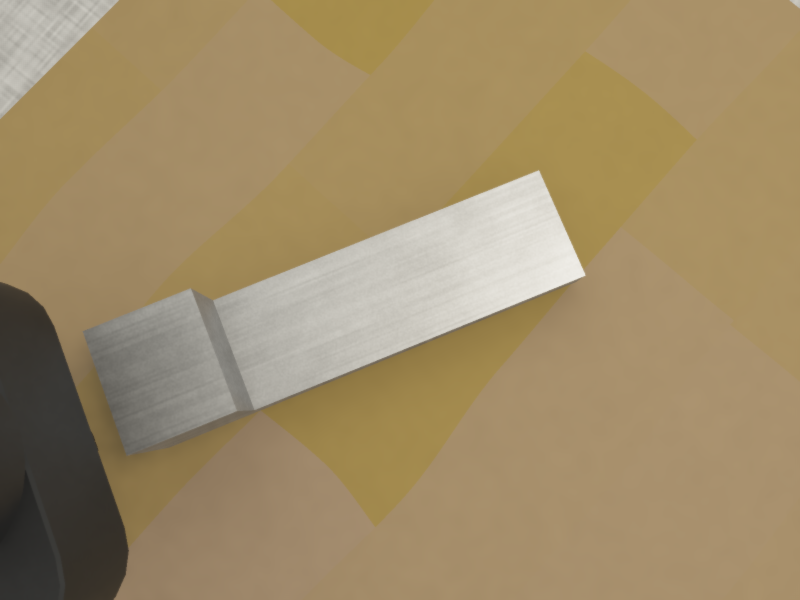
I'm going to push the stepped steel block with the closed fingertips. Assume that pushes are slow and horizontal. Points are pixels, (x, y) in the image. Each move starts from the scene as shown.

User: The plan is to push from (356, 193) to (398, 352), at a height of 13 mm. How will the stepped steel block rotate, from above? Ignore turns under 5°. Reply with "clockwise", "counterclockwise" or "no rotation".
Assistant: clockwise

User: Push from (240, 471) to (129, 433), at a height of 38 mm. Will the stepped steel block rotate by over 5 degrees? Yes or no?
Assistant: Yes

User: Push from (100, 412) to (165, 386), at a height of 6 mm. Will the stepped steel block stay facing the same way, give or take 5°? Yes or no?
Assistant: Yes
